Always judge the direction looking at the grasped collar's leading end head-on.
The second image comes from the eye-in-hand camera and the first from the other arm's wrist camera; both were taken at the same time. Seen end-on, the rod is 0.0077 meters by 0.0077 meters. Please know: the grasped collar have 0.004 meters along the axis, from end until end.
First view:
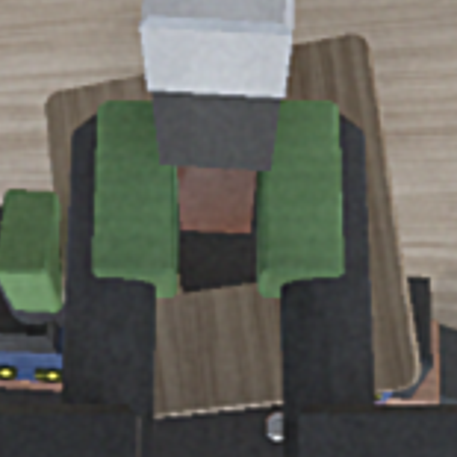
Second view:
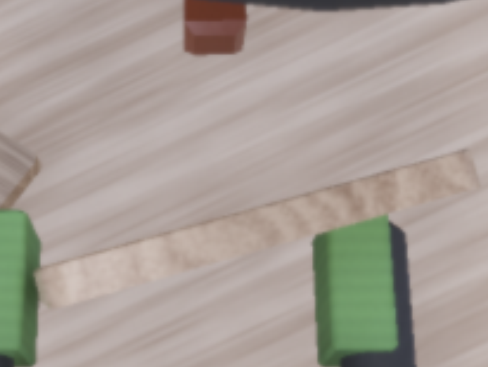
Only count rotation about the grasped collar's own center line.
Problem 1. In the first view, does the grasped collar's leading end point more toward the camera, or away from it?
toward
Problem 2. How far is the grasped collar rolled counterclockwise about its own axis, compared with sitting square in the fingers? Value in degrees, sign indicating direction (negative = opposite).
11
